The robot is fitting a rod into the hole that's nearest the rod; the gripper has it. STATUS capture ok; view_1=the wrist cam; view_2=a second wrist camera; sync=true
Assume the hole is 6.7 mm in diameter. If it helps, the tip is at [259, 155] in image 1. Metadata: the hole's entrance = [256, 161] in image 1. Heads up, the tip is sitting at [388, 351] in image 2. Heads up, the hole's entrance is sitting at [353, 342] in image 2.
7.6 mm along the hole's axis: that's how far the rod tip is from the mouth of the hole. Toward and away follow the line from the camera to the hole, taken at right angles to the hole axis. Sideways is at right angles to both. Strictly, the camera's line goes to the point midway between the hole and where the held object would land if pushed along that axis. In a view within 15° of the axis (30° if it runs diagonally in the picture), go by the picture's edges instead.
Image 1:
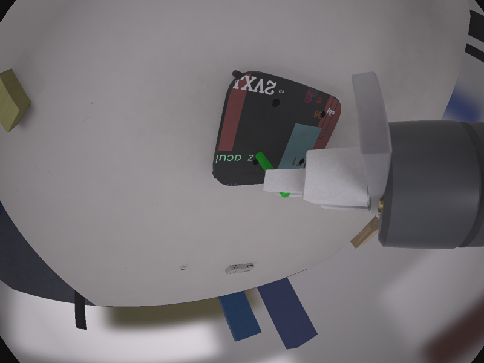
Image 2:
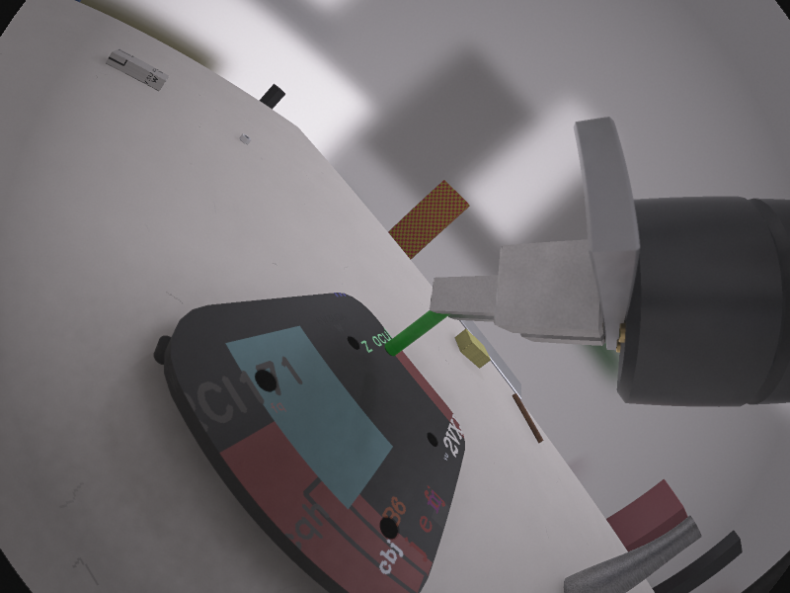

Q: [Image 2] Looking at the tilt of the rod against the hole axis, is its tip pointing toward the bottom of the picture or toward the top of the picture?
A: up

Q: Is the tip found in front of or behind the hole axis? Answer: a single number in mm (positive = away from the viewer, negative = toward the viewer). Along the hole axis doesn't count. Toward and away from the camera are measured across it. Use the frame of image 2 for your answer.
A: 4.0

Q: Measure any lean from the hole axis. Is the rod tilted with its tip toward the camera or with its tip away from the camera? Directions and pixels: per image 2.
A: It's tilted 3° with its tip toward the camera.

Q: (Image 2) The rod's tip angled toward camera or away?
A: toward
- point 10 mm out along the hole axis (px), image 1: [261, 168]
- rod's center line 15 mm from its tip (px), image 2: [416, 329]
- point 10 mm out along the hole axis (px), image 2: [370, 327]
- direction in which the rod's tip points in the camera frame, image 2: [-0.76, 0.61, 0.22]
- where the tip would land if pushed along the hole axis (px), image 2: [375, 361]
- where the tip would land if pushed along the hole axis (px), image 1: [255, 150]
